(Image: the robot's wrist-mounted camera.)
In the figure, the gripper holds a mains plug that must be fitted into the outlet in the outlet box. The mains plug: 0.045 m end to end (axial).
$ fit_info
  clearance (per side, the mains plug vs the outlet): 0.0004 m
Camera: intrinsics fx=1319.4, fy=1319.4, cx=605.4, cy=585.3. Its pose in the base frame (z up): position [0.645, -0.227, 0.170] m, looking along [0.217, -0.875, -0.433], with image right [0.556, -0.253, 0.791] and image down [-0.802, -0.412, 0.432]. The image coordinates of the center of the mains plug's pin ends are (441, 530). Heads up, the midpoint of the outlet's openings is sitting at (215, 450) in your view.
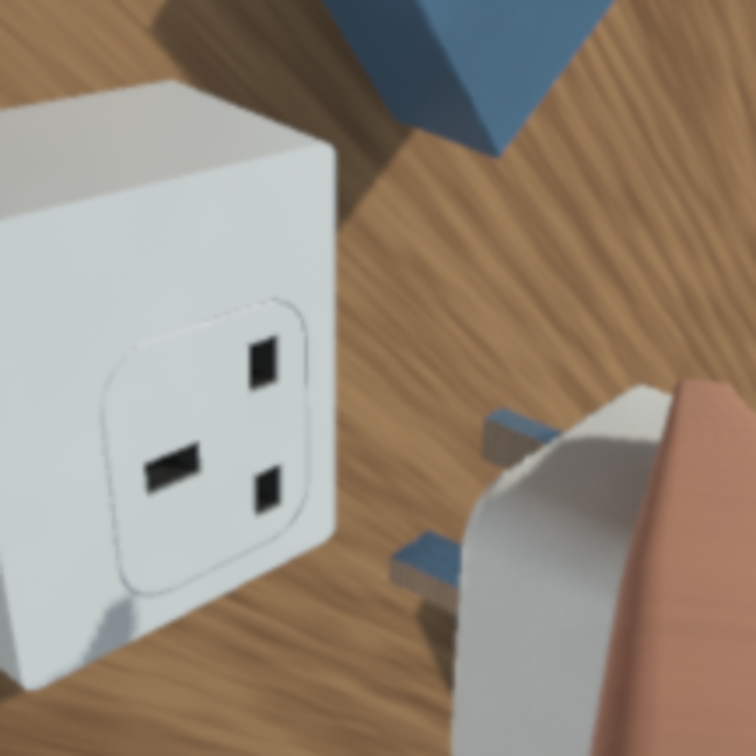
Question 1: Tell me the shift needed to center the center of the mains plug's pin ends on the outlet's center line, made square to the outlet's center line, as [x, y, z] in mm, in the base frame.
[-5.9, -1.4, 0.0]
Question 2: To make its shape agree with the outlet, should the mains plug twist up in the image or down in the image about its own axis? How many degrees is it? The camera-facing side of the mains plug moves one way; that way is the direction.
0°
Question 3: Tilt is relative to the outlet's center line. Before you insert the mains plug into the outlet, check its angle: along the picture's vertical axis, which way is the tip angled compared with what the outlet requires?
Down
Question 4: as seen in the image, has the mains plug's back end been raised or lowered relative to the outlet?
it's been raised.
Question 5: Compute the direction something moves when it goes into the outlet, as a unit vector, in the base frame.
[0.00, 0.00, -1.00]
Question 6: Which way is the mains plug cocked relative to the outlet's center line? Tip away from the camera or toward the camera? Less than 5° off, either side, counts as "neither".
neither
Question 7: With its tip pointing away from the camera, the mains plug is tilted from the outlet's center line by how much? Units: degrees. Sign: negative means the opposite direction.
-4
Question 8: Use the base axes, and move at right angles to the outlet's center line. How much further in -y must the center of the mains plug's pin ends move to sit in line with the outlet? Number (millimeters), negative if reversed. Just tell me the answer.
1.4
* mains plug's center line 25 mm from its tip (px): (600, 602)
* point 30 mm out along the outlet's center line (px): (360, 535)
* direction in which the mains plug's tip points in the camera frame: [-0.85, -0.38, 0.37]
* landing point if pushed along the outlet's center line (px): (235, 414)
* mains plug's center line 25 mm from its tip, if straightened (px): (589, 612)
